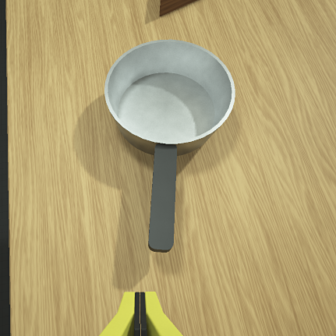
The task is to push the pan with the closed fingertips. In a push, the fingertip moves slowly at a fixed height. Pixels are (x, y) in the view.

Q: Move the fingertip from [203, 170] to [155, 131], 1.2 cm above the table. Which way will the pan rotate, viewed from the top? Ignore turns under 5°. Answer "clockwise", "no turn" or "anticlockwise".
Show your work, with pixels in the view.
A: In the view, it goes mostly left.
The center of mass is at [166, 110].
The push's line passes below the center of mass.
Pushing left, below the center of mass, turns it clockwise.
Answer: clockwise
